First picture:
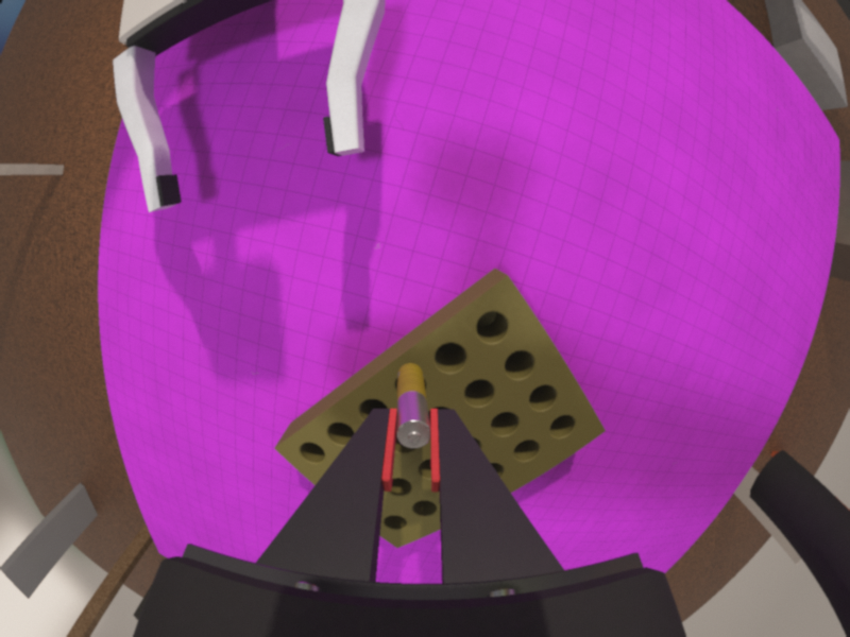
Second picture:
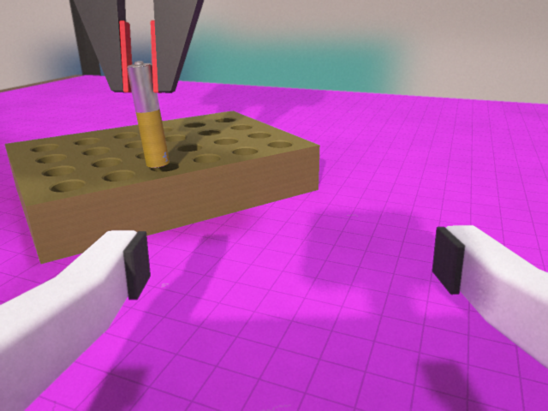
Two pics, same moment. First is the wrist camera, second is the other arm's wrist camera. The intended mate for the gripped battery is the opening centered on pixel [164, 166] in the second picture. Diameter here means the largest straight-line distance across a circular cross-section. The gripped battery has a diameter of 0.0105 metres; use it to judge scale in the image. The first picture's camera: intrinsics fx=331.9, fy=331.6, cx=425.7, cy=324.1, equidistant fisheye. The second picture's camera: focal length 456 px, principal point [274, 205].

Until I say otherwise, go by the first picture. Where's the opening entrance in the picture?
[410, 386]

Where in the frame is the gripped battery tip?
[410, 374]

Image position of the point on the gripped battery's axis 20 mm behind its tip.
[411, 397]

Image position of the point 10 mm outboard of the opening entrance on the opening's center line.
[409, 397]

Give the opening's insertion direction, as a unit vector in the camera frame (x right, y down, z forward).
[0.00, -0.28, 0.96]

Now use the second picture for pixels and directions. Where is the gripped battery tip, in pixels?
[158, 164]

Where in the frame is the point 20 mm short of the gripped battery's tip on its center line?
[149, 121]

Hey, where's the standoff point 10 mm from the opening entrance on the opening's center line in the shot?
[162, 146]

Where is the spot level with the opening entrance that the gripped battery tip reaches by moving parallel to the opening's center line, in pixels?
[159, 172]

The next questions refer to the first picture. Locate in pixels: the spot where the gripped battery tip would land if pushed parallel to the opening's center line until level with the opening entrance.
[410, 370]

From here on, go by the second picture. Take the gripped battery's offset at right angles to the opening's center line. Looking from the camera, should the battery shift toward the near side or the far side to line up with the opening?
Far side

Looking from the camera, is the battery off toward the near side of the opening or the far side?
Near side

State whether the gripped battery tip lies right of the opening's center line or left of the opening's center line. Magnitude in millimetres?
3.0 mm left

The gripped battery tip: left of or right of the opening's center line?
Left

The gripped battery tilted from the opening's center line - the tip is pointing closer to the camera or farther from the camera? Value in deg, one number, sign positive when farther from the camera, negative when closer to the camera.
-1

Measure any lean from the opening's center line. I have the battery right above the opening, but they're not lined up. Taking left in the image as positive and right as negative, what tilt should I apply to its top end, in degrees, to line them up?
-4°

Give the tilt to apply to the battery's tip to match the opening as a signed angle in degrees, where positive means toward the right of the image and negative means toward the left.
-4°
